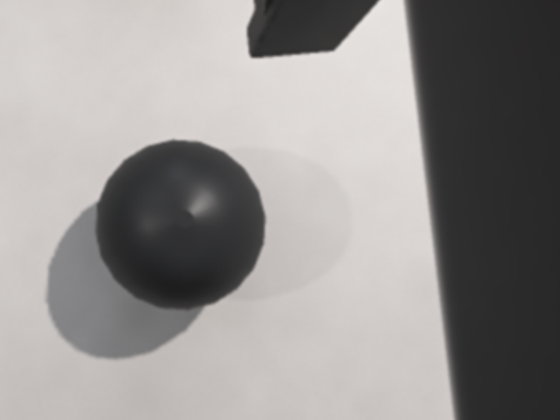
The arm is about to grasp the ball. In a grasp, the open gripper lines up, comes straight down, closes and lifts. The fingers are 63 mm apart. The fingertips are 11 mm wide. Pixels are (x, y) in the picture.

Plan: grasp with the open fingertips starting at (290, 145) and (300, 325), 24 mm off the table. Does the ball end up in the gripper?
No
